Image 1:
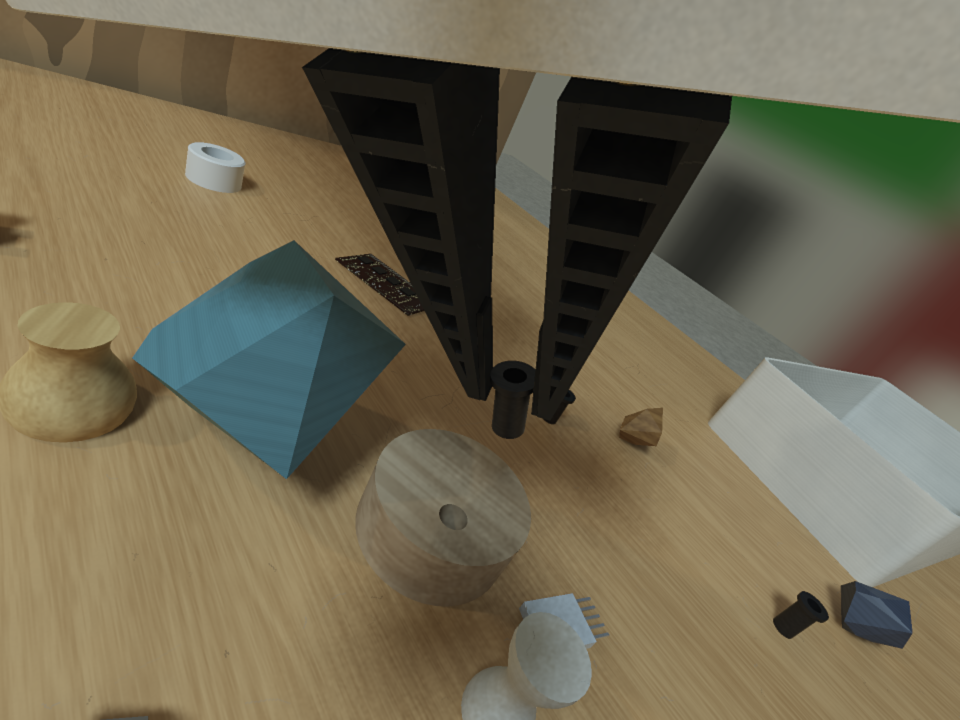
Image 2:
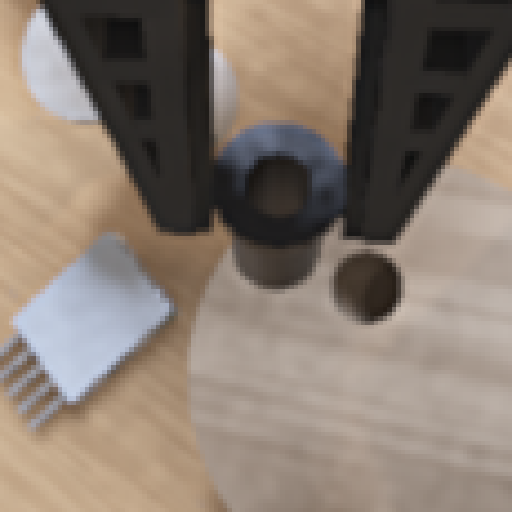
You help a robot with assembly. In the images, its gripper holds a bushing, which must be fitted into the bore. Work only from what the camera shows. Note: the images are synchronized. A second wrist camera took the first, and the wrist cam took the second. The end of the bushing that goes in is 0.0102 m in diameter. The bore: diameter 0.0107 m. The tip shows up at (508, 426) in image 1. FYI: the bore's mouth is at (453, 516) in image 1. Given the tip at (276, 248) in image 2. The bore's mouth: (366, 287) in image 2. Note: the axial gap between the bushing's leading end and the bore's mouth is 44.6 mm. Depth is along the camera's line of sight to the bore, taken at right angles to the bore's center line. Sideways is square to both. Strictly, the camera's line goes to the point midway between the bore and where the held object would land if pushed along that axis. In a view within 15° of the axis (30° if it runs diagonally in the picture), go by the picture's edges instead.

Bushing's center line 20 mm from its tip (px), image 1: (514, 376)
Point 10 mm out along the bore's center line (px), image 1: (464, 498)
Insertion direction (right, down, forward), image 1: [-0.40, 0.77, 0.49]
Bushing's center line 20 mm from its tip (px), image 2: (278, 184)
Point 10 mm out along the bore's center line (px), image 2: (349, 279)
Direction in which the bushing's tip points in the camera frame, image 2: [0.04, 0.42, 0.91]
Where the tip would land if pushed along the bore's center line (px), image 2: (367, 286)
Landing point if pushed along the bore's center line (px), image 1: (453, 516)
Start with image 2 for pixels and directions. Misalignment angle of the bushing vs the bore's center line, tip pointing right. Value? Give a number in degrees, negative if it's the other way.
-18
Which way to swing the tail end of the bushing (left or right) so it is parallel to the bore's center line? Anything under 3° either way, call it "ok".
Left
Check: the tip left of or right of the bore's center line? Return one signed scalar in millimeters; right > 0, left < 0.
0.1
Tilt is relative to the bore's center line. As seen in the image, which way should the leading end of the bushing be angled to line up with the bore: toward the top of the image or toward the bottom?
top
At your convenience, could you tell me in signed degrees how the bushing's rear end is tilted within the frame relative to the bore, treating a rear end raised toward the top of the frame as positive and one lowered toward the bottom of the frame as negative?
+11°
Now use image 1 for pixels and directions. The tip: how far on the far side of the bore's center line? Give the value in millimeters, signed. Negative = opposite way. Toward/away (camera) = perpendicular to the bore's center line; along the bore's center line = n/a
0.0
